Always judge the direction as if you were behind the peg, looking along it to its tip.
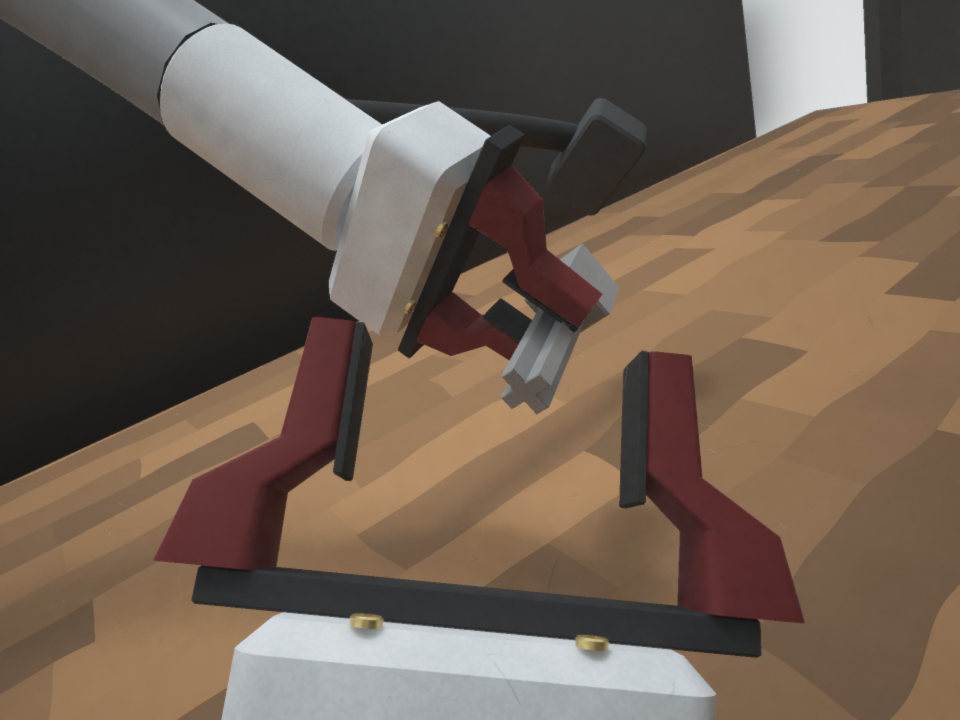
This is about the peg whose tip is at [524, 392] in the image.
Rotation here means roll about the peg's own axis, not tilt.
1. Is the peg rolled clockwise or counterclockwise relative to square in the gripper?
Counterclockwise
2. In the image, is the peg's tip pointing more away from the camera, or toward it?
Toward
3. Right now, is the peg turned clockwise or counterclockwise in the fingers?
Counterclockwise
